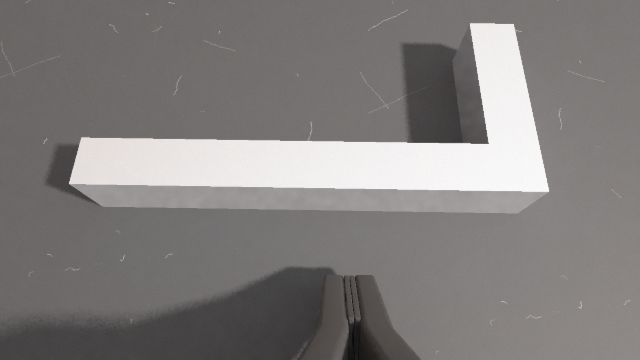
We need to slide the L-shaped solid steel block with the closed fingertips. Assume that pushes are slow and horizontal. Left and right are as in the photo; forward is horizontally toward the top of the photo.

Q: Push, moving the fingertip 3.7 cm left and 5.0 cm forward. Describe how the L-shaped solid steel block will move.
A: It slides, and turns clockwise by about 15° (seen from above).

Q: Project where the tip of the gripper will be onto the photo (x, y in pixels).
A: (247, 160)

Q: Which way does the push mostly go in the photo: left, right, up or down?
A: up

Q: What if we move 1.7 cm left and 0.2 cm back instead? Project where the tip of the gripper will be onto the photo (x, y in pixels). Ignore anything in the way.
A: (296, 302)
